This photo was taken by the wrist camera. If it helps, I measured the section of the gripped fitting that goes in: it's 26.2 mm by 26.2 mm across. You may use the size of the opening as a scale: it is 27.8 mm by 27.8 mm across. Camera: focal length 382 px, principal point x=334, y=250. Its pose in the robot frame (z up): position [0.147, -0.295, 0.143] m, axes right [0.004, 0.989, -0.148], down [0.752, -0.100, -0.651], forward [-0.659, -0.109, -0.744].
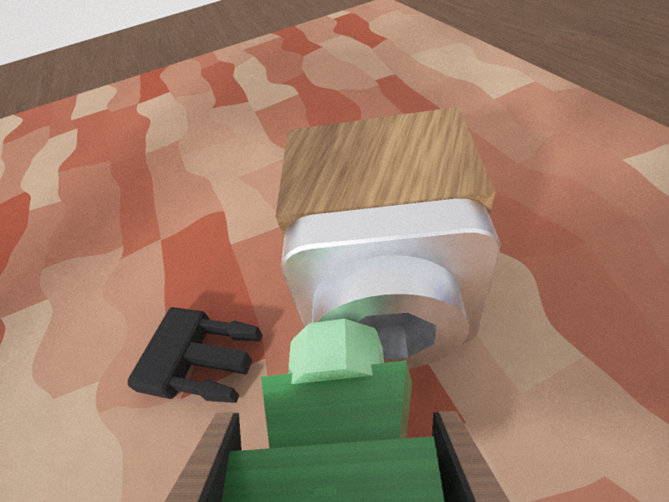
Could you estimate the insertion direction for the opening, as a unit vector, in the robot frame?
[-1.00, 0.00, 0.00]
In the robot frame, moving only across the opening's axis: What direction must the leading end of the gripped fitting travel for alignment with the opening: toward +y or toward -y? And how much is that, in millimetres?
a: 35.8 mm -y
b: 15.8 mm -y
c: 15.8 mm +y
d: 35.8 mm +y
c
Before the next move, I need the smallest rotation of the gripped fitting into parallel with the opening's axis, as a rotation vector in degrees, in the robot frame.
[0, 0, 0]
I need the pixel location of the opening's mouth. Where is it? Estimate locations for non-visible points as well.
x=389, y=338
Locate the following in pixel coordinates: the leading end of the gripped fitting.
x=337, y=341
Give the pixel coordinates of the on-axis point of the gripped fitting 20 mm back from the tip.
x=337, y=408
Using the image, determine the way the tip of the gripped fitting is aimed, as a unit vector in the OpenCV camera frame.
[0.00, -0.75, 0.66]
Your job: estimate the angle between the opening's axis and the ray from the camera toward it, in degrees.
62 degrees
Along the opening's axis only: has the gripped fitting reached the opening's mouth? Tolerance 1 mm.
Yes
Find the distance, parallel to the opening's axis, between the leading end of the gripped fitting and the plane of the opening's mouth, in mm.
0.2 mm
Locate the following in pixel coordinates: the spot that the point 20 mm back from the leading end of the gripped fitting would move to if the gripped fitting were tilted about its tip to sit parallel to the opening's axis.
x=337, y=408
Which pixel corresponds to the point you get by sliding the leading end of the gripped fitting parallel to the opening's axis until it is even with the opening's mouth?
x=337, y=340
